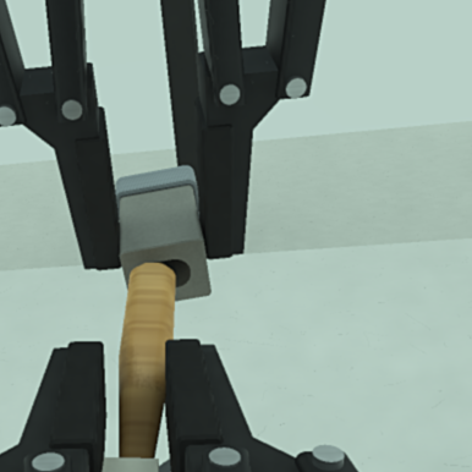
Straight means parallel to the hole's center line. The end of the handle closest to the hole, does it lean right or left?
It leans right.
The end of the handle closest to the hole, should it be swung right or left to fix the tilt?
It should be swung left.
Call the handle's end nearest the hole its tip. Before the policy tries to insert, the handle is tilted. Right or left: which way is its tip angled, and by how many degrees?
Right, 5 degrees
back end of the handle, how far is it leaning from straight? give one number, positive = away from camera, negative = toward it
+2°
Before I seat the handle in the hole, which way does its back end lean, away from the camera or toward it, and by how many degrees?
Away from the camera, by 2 degrees.
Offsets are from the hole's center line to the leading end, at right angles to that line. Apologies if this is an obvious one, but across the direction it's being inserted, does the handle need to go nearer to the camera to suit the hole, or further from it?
further
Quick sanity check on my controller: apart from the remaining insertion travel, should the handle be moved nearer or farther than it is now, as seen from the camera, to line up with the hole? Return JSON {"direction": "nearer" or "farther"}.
{"direction": "farther"}
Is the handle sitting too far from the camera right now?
No
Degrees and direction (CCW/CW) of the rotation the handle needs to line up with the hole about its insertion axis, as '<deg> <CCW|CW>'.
10 CCW
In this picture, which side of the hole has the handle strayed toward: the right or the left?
It has strayed toward the left.
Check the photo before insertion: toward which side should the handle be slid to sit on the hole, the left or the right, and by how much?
The right, 3.4 mm
